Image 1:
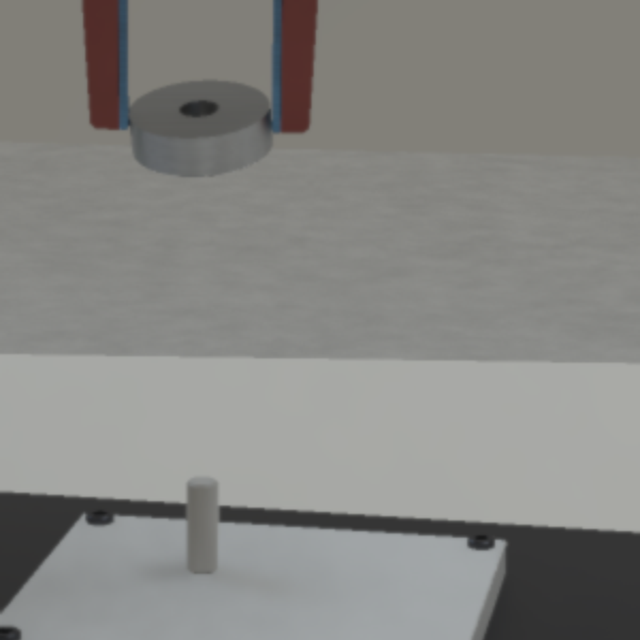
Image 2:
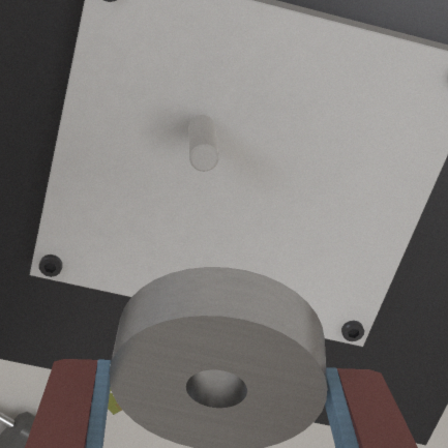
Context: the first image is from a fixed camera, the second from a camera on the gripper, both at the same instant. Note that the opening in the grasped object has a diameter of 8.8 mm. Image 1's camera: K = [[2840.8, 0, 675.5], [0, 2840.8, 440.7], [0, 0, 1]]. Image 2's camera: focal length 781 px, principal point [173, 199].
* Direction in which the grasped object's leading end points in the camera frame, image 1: [0.01, 0.86, 0.51]
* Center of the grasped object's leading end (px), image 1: [203, 147]
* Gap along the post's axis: 77.1 mm
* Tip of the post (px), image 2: [204, 158]
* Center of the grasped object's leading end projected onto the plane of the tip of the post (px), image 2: [205, 146]
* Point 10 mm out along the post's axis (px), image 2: [205, 176]

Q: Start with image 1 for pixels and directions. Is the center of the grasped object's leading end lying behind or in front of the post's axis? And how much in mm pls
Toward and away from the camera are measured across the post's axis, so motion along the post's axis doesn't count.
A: Behind, 3.3 mm

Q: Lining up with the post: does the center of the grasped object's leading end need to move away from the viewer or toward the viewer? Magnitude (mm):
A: Toward, 3.3 mm
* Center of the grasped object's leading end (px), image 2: [220, 338]
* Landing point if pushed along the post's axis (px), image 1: [202, 476]
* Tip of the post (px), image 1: [202, 480]
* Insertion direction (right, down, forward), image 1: [-0.05, 0.96, 0.28]

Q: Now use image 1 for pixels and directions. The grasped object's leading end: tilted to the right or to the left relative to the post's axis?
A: Right

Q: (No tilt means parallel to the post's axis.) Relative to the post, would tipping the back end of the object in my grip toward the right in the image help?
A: Yes
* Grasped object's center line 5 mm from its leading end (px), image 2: [218, 364]
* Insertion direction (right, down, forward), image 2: [0.01, -0.44, 0.90]
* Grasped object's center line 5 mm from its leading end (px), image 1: [201, 126]
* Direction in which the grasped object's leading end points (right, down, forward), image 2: [0.11, -0.64, 0.76]
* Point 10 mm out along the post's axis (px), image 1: [202, 438]

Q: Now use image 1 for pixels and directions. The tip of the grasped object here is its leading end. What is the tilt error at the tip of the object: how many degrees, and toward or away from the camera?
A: 14° away from the camera
